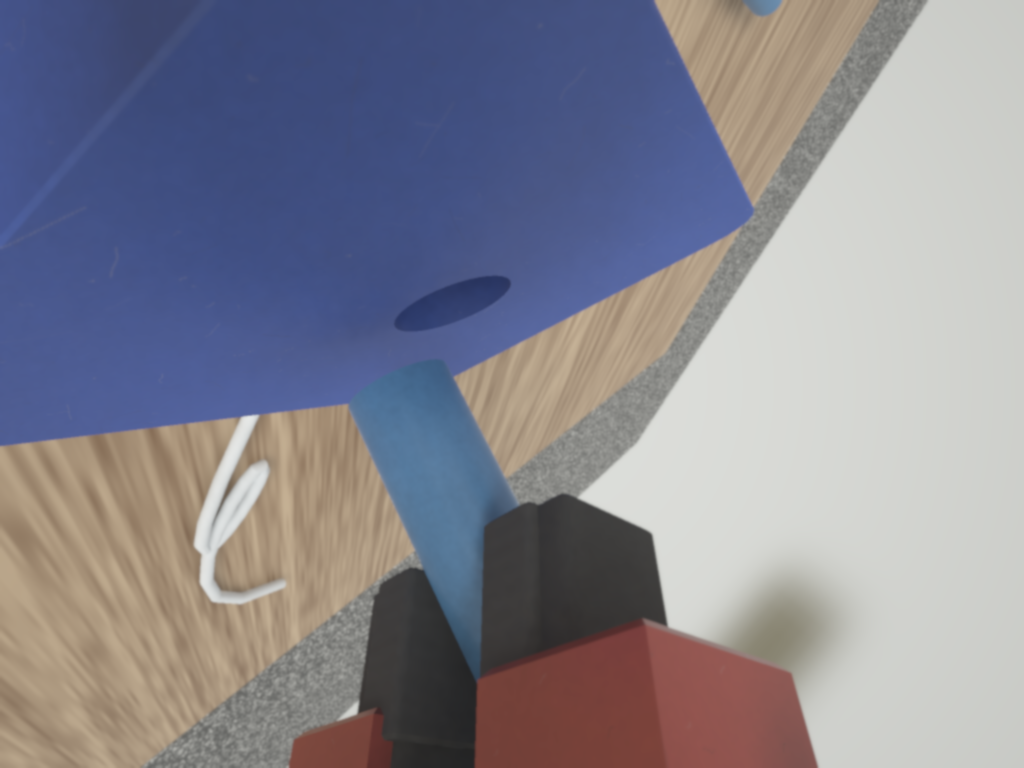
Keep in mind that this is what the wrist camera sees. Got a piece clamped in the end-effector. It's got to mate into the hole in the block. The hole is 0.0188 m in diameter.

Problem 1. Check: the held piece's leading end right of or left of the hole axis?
left
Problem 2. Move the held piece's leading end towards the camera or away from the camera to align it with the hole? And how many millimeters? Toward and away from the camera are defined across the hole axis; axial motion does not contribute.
2 mm towards
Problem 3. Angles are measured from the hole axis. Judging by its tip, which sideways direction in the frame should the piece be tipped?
Right
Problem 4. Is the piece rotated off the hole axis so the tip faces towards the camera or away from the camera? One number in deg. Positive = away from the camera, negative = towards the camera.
4.9
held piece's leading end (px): (398, 386)
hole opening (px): (453, 305)
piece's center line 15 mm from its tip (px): (442, 475)
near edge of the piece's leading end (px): (388, 373)
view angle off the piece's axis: 73.5°
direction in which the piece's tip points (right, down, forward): [-0.46, -0.86, 0.20]
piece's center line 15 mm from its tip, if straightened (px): (433, 480)
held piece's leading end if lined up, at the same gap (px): (473, 356)
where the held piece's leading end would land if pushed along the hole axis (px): (379, 336)
